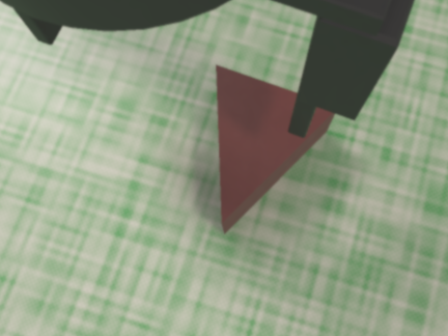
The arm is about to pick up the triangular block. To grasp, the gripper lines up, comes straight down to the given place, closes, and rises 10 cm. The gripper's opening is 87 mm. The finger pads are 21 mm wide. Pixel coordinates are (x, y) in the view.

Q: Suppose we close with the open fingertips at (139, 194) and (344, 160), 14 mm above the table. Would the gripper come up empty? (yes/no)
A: no
